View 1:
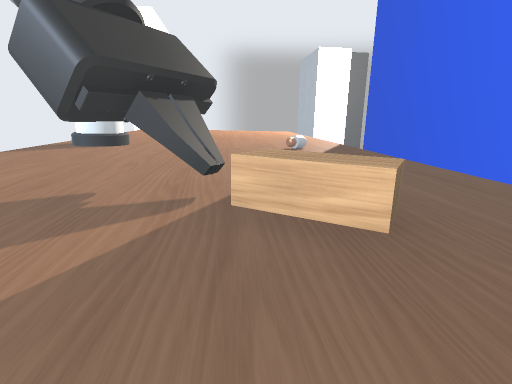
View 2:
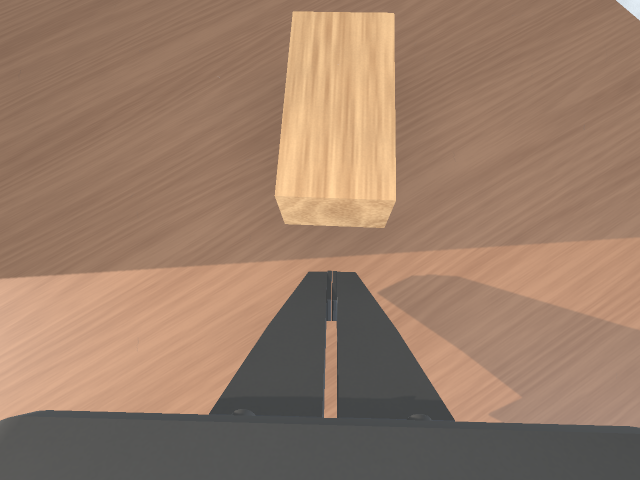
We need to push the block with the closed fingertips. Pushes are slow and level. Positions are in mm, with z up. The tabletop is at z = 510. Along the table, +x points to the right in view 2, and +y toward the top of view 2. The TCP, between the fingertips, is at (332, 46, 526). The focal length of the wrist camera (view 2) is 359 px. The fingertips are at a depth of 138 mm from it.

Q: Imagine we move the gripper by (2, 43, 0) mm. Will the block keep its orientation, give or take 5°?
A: Yes

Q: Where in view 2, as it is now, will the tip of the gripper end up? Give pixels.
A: (336, 179)
